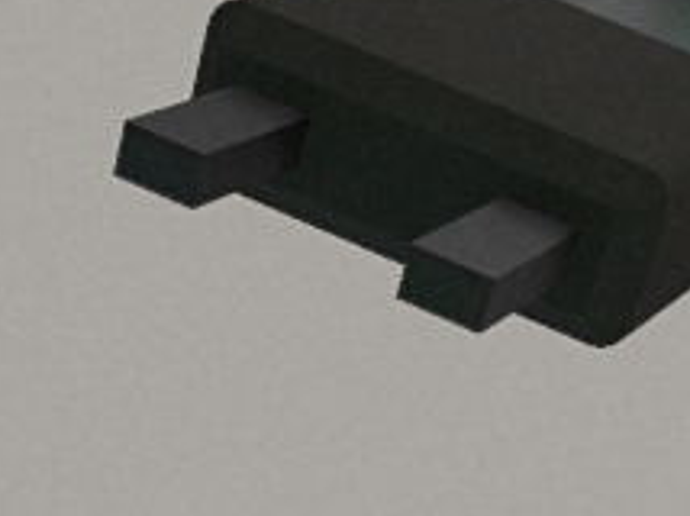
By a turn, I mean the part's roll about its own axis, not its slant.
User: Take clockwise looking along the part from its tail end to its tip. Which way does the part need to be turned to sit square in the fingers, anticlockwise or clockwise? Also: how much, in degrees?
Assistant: Clockwise, 19.4°
